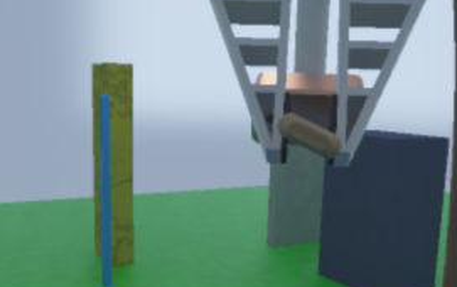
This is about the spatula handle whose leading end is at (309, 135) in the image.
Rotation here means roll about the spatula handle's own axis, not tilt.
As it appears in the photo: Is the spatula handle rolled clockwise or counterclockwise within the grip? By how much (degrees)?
Clockwise, 24 degrees
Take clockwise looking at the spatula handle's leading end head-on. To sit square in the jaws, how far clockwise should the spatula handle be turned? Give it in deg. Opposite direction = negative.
-24
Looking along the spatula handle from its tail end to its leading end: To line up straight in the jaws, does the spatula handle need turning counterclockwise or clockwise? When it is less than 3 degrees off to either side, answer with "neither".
Clockwise
